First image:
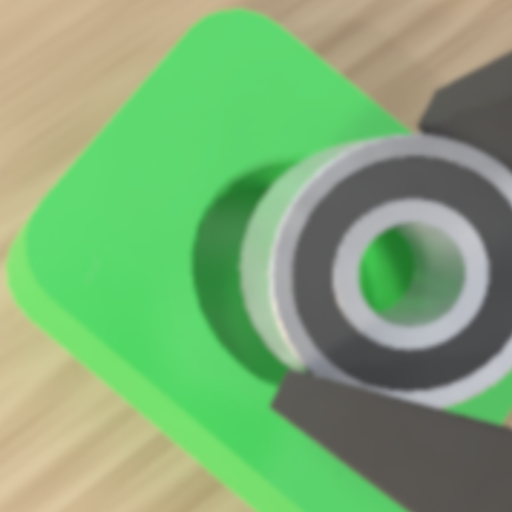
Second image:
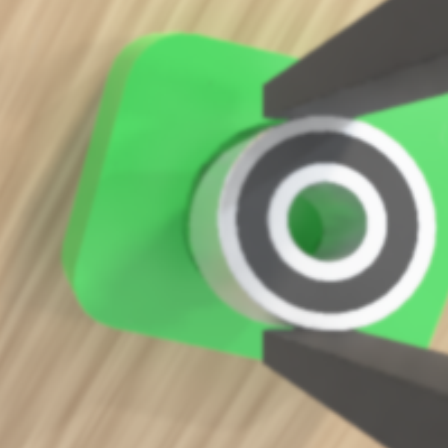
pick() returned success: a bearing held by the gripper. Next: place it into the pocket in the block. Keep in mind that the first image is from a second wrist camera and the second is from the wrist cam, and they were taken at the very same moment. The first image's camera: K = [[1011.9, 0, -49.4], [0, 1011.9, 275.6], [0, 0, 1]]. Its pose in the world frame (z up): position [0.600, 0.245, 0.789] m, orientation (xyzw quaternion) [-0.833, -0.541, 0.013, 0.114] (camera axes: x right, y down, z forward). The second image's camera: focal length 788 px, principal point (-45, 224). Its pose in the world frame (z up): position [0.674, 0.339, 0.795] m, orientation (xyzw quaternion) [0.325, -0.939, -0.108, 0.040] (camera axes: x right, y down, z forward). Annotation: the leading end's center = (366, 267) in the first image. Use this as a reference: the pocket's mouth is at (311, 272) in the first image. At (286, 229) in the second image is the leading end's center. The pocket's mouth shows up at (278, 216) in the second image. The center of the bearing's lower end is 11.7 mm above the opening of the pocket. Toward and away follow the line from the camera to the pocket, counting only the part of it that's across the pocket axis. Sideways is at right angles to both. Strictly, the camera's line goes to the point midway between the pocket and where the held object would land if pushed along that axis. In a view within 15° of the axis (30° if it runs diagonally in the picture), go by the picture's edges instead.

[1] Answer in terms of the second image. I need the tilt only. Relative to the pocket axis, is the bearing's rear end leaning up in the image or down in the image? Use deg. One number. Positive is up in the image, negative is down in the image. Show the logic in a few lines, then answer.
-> Leading end at (286, 229)
10 mm back along its center line: (310, 224)
If it were straight, that would be at (310, 242)
The difference has a component of 15.8 px up in the image
At about 5.78 px/mm, that's 15.8 / 5.78 = 2.7 mm
Its rear end leans asin(2.7 / 10) = 16° that way, so its leading end points down in the image
So: +16

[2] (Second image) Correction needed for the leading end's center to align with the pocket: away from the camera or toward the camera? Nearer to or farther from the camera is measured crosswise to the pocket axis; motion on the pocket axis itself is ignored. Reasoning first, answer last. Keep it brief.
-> The second image: leading end at (286, 229), pocket at (278, 216)
The first image: leading end at (366, 267), pocket at (311, 272)
Let g be the gap along the axis, d the offset away from the second image's camera, and s the offset downward in the second image
s ≈ 1.4 mm
In the second image it looks 2.4 mm out along the axis: 0.43 g + 0.9 d - 0.01 s = 2.4
In the first image it looks 7.2 mm out along the axis: 0.47 g - 0.15 d + 0.87 s = 7.2
Solving: g = 11.8 mm, d = -2.9 mm
So: Away
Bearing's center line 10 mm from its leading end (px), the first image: (393, 271)
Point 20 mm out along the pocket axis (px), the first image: (376, 242)
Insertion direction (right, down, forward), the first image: [-0.10, 0.20, 0.97]
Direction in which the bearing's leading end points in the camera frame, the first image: [0.04, -0.07, 1.00]
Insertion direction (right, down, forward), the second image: [-0.01, -0.23, 0.97]
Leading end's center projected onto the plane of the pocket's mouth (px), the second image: (262, 215)
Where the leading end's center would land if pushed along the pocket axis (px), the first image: (329, 282)

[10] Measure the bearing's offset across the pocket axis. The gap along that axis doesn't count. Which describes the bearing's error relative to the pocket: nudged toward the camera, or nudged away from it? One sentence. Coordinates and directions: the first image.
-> It's nudged away from the camera.

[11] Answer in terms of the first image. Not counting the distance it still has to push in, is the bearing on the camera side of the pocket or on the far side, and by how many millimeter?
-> On the far side, 2.0 mm.

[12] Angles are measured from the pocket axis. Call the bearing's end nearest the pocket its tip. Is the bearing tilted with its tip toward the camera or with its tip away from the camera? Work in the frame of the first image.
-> It's tilted 14° with its tip away from the camera.
